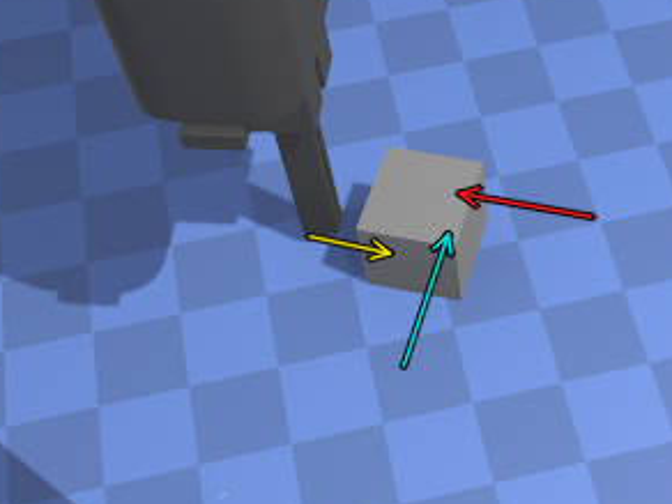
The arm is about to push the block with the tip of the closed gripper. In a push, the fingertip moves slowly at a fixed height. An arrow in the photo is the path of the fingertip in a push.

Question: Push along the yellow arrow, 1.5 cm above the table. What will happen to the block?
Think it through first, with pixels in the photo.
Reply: The push goes from (309, 236) to (389, 253).
In the photo, it goes mostly right.
The center of mass is at (424, 224).
The push's line passes below the center of mass.
Pushing right, below the center of mass, turns it counterclockwise.
Answer: It slides, and turns counterclockwise by about 25° (seen from above).
